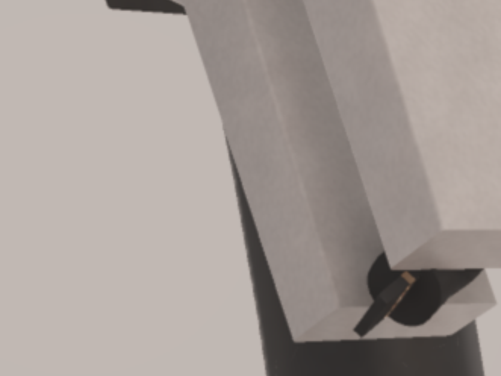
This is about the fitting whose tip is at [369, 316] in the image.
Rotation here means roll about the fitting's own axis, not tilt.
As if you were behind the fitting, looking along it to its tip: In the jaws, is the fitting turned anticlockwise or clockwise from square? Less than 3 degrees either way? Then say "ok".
clockwise

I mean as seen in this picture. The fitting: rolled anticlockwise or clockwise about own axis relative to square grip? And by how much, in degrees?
anticlockwise, 12 degrees

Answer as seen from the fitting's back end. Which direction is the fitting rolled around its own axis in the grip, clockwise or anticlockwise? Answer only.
clockwise

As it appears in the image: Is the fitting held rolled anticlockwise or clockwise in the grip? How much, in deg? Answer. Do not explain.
anticlockwise, 12 degrees
